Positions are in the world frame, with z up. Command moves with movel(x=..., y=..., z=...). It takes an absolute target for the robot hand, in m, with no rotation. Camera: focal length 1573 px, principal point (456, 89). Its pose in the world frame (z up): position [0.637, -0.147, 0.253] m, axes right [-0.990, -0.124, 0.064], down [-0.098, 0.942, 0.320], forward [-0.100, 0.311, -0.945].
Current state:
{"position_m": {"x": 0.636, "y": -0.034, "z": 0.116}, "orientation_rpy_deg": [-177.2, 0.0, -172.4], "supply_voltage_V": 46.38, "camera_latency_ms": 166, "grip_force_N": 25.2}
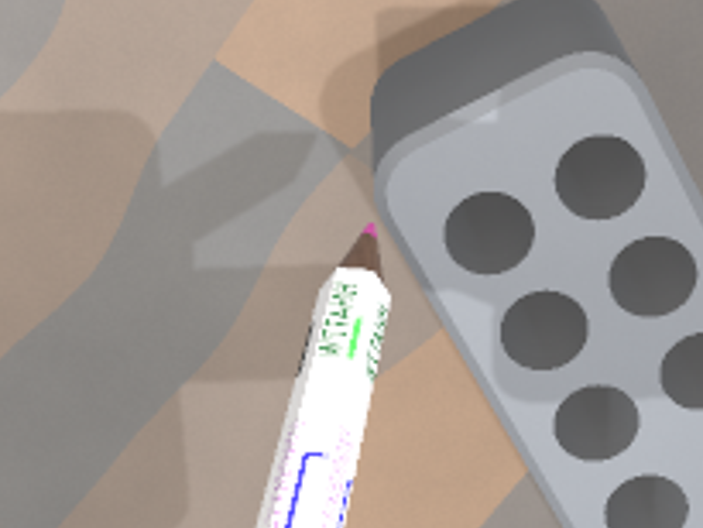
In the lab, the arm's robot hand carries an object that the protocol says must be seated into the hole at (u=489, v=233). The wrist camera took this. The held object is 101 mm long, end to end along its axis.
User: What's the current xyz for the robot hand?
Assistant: {"x": 0.636, "y": -0.034, "z": 0.116}

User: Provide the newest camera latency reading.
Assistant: 166 ms

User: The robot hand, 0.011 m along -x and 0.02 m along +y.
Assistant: movel(x=0.625, y=-0.014, z=0.116)
